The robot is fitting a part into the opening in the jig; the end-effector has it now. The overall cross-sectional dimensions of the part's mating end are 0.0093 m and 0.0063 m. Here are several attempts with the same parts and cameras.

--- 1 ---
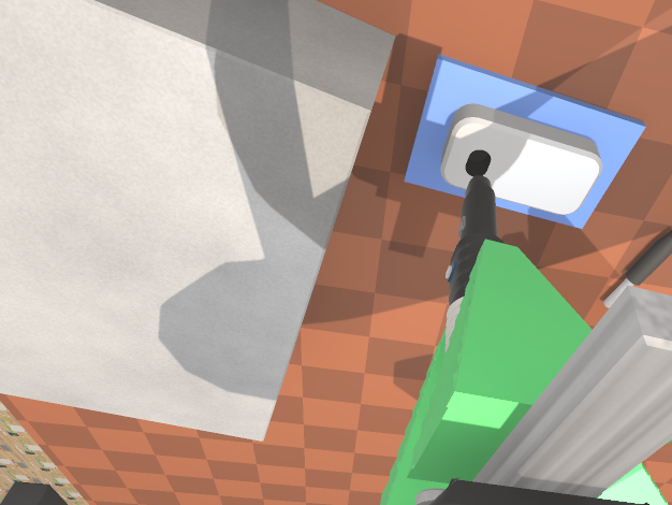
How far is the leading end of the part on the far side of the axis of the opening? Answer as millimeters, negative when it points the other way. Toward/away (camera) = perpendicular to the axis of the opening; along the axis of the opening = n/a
0.0
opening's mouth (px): (478, 163)
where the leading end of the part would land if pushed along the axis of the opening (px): (478, 163)

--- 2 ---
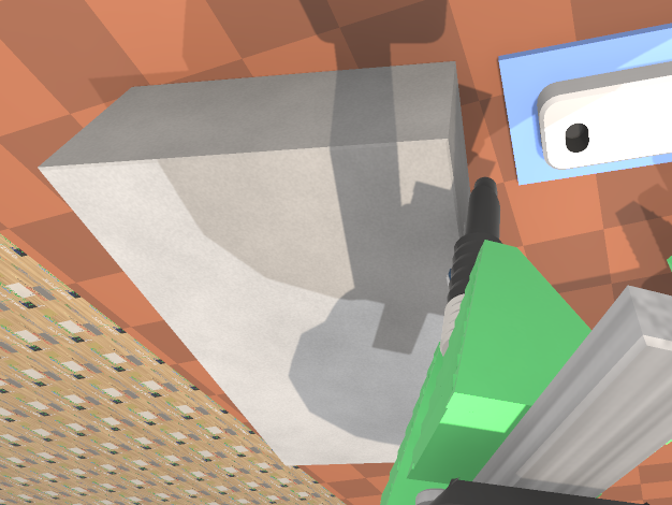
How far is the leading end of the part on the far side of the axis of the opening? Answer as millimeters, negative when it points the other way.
+3.1
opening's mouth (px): (577, 138)
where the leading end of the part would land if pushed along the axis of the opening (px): (485, 162)

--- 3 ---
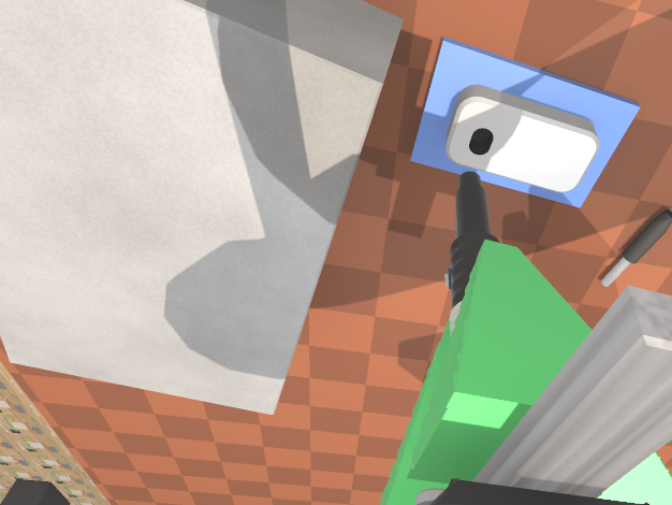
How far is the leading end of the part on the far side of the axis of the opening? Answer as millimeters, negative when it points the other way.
-1.0
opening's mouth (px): (481, 141)
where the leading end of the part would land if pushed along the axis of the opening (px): (470, 139)

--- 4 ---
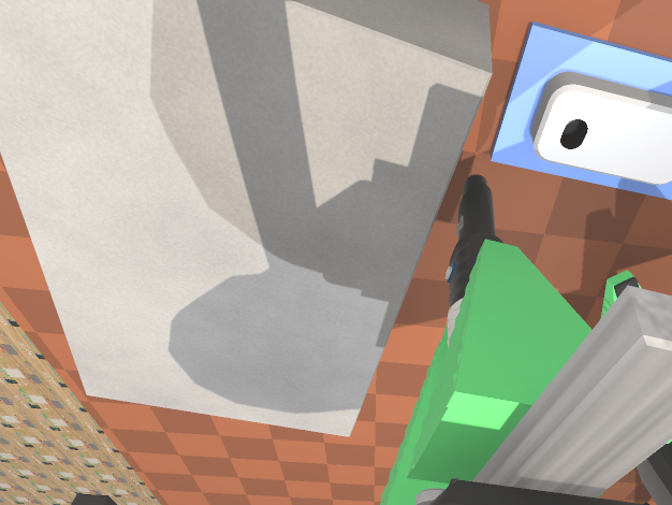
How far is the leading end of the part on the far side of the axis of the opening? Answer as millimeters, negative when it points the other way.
+4.0
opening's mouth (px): (574, 134)
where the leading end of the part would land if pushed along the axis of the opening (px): (474, 161)

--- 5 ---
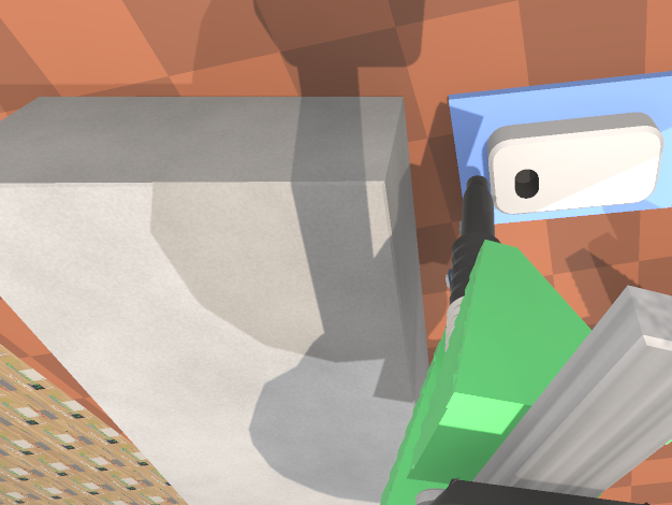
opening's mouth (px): (526, 184)
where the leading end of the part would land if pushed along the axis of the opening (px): (478, 187)

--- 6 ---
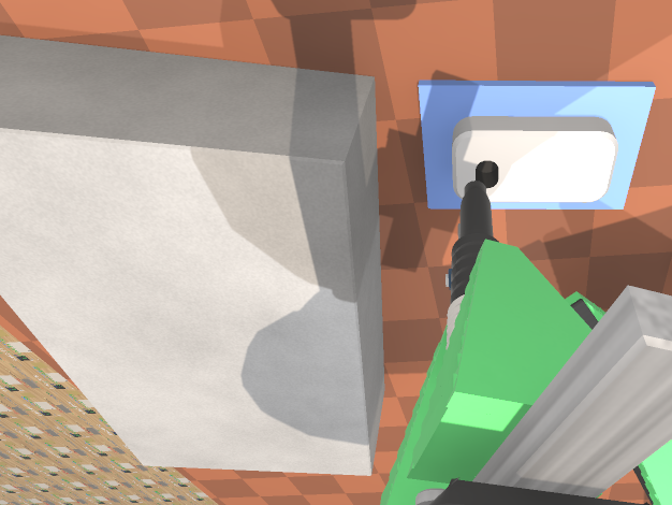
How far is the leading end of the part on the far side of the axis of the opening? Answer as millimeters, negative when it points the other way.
+1.3
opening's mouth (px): (487, 174)
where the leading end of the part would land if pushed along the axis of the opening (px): (475, 178)

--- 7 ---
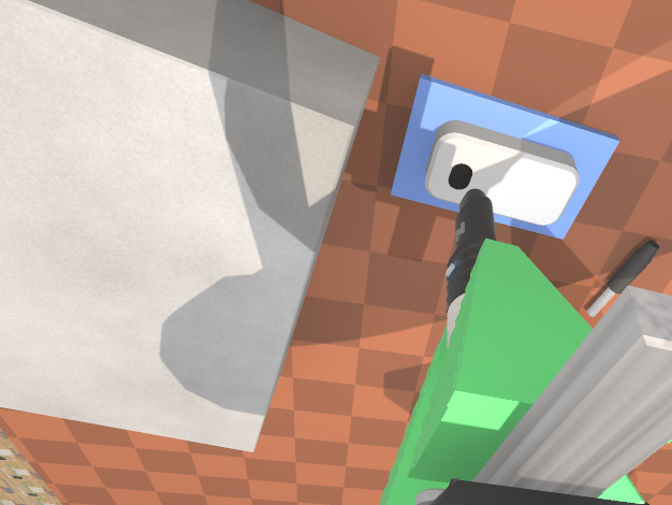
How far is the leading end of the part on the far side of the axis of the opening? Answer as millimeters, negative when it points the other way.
-1.9
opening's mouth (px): (460, 176)
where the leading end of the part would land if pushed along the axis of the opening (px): (472, 171)
